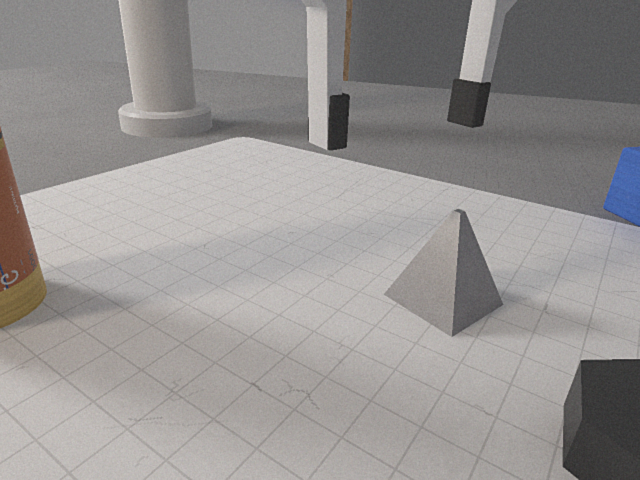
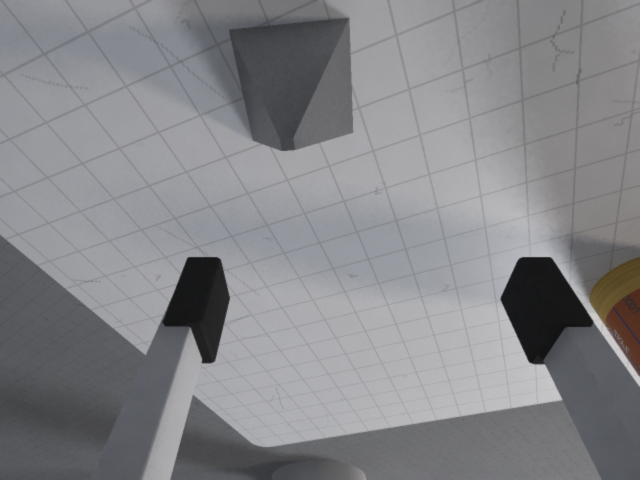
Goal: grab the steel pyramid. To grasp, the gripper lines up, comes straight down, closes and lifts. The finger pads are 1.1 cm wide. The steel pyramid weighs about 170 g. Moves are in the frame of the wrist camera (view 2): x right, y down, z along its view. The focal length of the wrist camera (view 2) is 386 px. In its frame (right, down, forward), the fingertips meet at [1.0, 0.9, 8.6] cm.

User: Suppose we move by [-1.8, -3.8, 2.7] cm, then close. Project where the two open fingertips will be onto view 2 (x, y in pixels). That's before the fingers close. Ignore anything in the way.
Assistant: [187, 141] and [400, 140]

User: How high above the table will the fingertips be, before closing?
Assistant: 2.7 cm

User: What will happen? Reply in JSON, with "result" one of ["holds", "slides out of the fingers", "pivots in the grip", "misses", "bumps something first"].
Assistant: {"result": "holds"}
